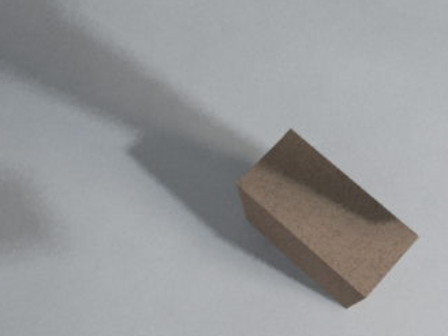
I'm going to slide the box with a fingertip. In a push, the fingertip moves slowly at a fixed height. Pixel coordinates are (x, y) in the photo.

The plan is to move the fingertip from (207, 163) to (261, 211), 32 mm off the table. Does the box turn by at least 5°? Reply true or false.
true
